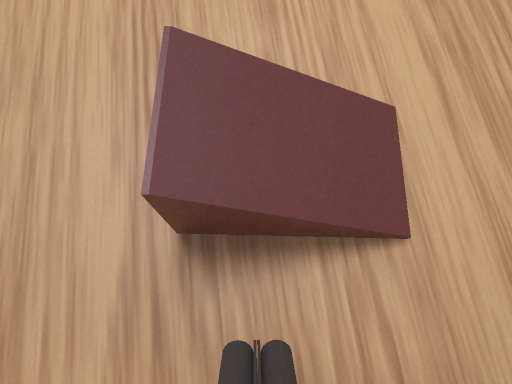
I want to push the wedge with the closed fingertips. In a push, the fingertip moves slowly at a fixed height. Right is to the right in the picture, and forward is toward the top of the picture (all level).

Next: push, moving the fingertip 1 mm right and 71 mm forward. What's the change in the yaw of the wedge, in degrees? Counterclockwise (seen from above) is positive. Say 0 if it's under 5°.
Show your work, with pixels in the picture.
The push goes from (257, 373) to (260, 159).
In the picture, it goes mostly up.
The center of mass is at (260, 150). Projected to the push's height, it's at (260, 157).
The push's line passes through the center of mass.
Pushing up, through the center of mass, slides it with almost no turn.
Answer: 0

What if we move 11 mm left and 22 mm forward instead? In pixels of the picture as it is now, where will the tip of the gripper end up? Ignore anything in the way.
(221, 298)
